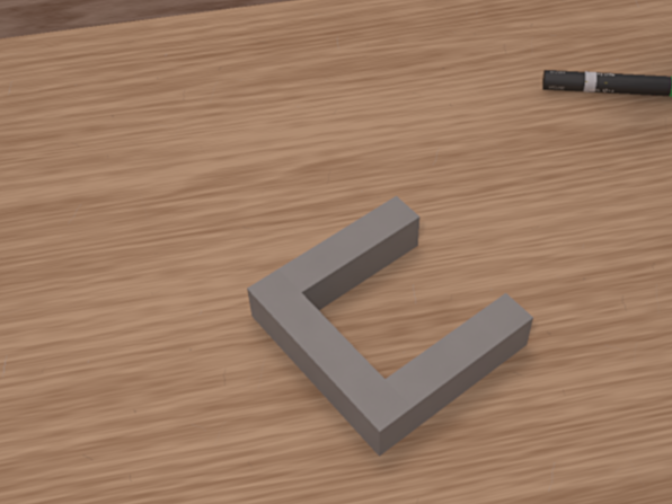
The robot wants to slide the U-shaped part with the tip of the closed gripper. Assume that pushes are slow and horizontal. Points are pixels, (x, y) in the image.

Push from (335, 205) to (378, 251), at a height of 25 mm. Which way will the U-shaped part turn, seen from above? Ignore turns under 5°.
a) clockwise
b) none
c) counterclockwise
a
